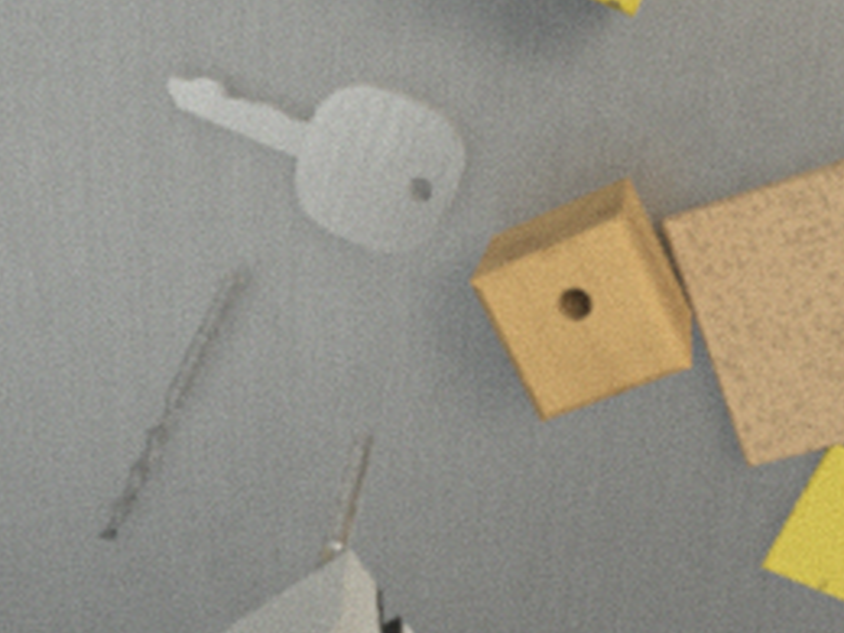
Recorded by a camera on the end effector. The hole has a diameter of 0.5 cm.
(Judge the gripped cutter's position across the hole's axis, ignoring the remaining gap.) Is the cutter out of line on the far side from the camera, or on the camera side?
On the far side from the camera, 28.1 mm.

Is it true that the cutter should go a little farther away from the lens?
No

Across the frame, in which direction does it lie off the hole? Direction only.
left

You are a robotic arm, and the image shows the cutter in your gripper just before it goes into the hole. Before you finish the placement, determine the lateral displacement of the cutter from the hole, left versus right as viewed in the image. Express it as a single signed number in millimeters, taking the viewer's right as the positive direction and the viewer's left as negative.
-20.0 mm

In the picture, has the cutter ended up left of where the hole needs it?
Yes

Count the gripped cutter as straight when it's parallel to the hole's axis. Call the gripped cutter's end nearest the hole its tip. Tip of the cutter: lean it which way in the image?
Right

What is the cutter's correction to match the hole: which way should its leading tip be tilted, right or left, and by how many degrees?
Right, 6.7 degrees

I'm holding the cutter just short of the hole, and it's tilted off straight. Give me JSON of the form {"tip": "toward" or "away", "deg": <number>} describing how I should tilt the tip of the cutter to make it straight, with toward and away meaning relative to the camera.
{"tip": "away", "deg": 2.6}

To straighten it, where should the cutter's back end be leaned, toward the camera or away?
It should be leaned toward the camera.

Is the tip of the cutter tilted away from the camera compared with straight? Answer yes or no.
no
